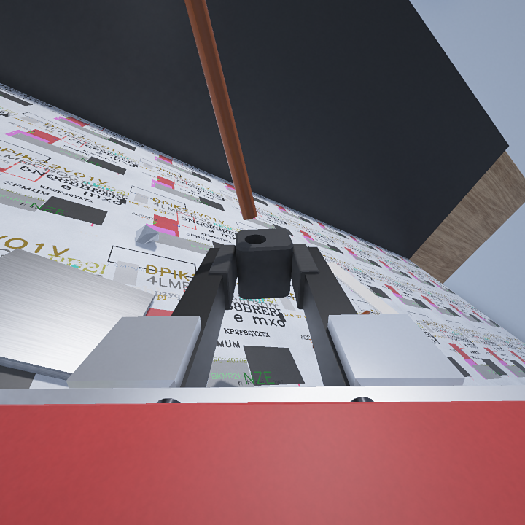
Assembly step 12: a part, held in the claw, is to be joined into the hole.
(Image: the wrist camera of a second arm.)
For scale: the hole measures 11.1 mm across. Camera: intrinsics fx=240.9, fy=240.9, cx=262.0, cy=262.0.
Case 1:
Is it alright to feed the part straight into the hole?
Not yet. Swing the part's back end 12.7 degrees right and 8.0 degrees closer to the camera, pivoting on its tip. Move the part 2.3 mm right. Then push it straight in.
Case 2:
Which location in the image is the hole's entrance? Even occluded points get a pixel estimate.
(255, 239)
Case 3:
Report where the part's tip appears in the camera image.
(250, 217)
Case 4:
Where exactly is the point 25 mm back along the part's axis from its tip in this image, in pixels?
(236, 163)
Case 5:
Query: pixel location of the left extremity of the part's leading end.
(243, 219)
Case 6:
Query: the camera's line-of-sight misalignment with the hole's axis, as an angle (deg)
63.9
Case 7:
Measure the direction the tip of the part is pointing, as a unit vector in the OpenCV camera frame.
[0.23, 0.89, 0.40]
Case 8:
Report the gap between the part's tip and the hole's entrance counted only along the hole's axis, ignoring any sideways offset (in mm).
11.7
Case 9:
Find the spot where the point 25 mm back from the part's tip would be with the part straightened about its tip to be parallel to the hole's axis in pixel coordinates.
(248, 162)
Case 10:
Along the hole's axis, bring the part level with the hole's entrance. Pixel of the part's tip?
(250, 239)
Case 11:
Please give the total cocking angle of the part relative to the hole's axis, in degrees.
15.0
